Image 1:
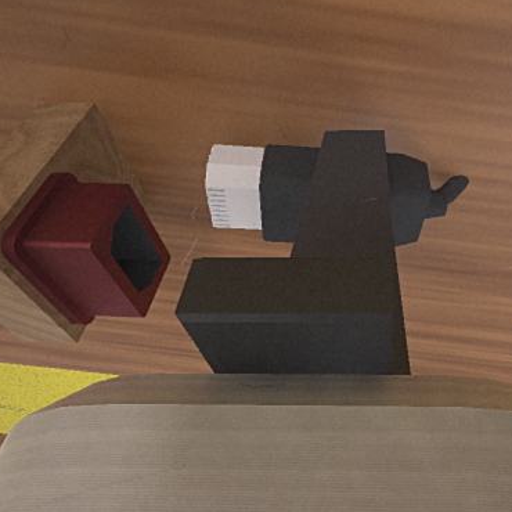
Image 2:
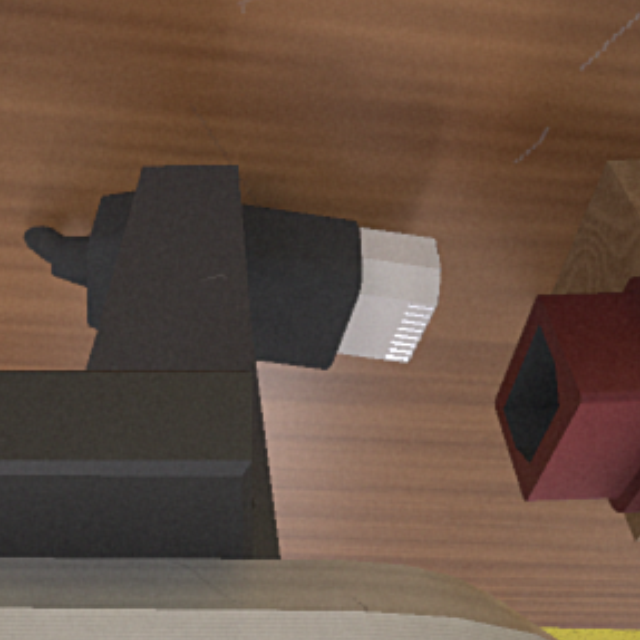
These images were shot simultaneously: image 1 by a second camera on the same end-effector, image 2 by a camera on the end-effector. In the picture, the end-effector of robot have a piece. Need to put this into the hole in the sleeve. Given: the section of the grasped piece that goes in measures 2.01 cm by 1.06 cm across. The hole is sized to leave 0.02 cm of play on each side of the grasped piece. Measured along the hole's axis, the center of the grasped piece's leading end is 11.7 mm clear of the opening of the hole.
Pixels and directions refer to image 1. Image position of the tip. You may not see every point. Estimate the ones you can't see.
(213, 191)
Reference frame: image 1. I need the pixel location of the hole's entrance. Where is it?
(136, 253)
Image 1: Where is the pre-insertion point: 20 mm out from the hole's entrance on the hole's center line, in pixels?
(227, 256)
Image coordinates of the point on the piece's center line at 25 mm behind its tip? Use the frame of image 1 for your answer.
(319, 197)
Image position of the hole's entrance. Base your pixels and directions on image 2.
(531, 401)
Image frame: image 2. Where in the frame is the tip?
(419, 308)
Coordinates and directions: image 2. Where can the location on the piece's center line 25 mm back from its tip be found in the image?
(259, 285)
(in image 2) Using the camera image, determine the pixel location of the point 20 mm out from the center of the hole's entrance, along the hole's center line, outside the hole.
(385, 406)
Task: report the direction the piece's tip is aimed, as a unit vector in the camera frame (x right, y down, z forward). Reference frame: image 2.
[0.99, 0.14, 0.04]
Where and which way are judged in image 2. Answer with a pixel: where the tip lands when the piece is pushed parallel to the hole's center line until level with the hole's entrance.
(495, 305)
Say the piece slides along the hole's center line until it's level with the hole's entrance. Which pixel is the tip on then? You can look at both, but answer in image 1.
(165, 189)
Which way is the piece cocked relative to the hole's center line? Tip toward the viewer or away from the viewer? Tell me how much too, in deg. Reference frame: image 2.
4° away
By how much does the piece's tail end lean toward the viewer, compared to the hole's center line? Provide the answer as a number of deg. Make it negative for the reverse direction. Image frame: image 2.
4
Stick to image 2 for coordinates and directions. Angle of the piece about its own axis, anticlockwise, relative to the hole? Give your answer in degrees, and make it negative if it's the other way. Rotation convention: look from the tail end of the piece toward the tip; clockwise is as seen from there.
0
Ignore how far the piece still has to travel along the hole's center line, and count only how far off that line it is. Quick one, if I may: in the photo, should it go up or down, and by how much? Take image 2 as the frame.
Down, 14.0 mm
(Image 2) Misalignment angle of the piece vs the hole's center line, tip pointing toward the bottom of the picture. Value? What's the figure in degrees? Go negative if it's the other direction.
10
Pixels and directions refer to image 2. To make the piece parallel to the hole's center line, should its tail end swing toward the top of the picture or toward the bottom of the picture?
Down
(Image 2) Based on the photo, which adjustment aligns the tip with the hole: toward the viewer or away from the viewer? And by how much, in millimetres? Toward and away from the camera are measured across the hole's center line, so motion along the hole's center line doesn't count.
11.5 mm toward
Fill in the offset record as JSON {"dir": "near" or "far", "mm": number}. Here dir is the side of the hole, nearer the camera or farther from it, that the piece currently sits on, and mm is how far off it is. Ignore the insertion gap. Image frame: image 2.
{"dir": "far", "mm": 11.5}
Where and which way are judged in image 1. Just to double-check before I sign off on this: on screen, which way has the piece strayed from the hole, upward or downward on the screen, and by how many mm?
Upward, 14.4 mm
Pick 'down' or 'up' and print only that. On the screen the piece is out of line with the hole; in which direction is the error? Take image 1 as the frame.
up
